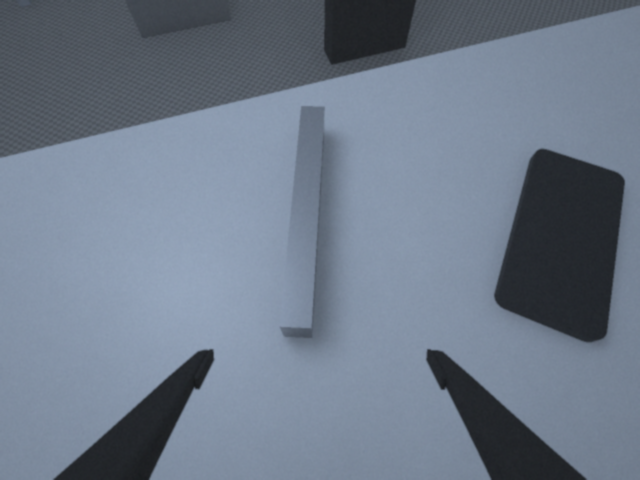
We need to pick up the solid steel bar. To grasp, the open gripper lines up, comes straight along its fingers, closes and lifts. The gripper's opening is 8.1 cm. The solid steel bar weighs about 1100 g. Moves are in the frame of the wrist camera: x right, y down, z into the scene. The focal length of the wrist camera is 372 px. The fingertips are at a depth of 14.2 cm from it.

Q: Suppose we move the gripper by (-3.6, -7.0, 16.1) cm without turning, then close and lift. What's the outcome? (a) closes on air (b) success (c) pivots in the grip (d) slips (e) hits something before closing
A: b
